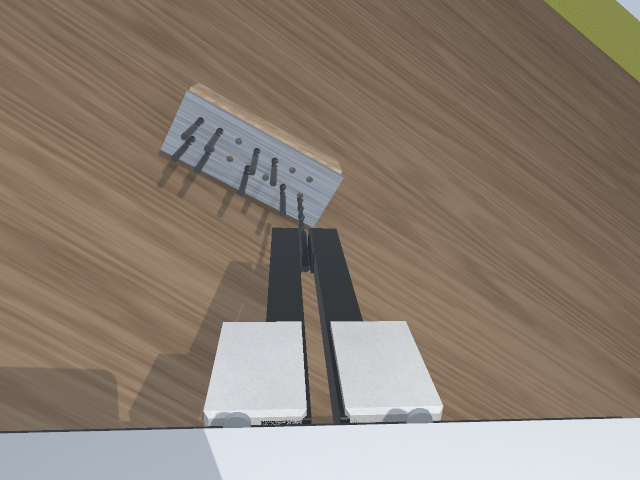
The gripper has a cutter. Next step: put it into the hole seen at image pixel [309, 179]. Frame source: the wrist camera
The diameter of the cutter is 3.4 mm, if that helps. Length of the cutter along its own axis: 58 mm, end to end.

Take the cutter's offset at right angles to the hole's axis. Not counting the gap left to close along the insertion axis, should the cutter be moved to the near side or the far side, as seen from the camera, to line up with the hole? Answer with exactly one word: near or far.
far

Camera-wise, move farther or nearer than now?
Farther

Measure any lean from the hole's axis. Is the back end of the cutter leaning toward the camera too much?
No

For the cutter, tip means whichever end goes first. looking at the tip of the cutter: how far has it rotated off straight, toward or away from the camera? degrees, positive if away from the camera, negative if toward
-9.0°

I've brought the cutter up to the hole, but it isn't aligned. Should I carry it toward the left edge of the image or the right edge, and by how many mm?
The right edge, 6 mm

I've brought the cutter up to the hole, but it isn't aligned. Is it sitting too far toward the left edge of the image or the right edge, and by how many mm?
The left edge, 6 mm

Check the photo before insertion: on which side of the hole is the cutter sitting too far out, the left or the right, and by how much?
The left, 6 mm
